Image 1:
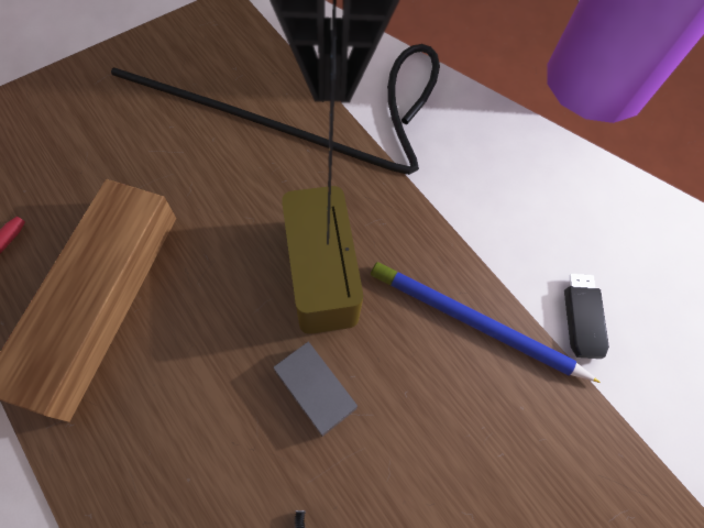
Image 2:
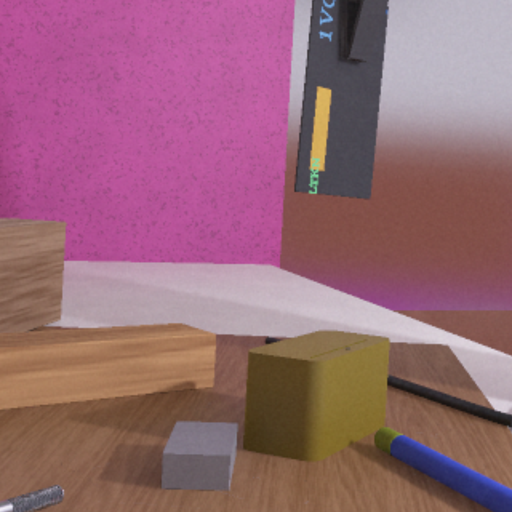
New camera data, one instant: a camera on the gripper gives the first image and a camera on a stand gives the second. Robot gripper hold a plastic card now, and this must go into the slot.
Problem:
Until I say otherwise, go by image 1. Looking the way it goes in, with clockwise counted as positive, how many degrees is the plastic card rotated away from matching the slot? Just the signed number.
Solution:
+9.7
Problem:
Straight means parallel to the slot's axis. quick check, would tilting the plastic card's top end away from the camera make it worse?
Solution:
yes
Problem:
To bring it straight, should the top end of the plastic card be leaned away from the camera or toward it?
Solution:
Lean it 2.6 degrees toward the camera.
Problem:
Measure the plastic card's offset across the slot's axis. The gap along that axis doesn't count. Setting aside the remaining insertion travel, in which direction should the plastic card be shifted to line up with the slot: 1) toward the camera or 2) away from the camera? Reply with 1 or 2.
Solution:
2
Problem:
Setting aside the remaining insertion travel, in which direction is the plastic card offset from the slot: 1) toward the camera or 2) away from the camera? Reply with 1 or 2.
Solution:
1
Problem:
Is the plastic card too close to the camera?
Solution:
Yes.
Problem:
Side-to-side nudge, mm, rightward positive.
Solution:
7 mm
